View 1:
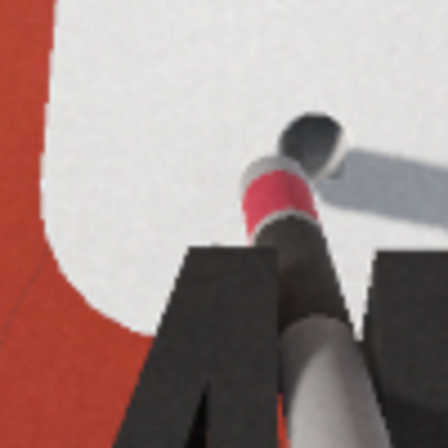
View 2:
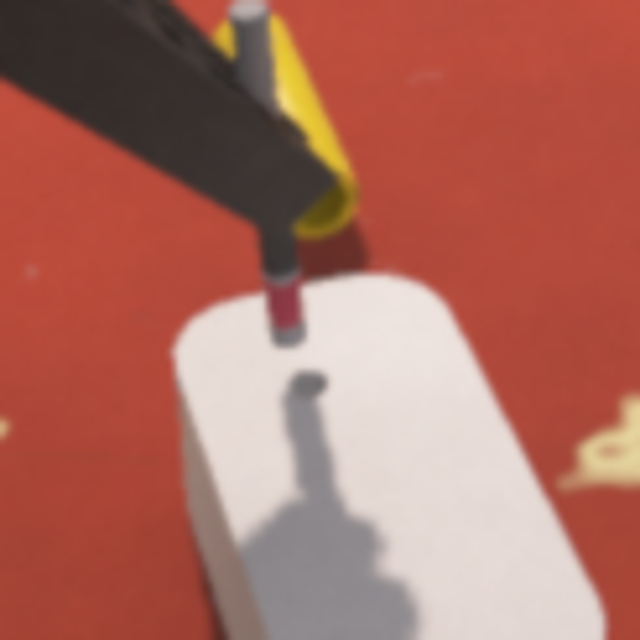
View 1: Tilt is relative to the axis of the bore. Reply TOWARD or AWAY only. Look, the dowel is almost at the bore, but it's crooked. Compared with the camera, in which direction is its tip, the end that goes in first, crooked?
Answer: TOWARD

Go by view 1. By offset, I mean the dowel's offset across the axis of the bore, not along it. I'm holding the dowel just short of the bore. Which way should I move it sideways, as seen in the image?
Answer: Right.

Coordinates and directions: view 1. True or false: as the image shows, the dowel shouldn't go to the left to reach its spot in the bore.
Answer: True

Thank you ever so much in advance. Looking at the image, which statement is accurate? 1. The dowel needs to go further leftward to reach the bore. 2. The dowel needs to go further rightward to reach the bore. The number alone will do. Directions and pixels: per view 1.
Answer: 2
